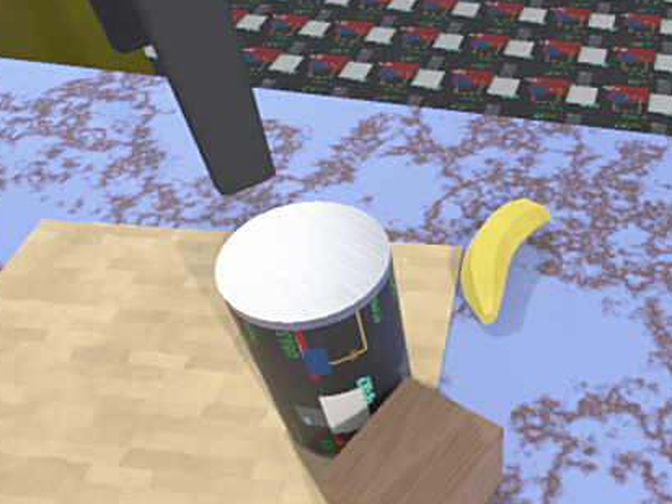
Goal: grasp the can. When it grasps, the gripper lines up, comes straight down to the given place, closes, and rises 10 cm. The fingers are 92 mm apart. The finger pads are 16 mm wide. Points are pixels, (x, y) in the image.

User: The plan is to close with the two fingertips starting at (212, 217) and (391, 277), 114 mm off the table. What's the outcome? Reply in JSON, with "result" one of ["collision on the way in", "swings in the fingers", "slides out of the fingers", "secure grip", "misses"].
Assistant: {"result": "misses"}
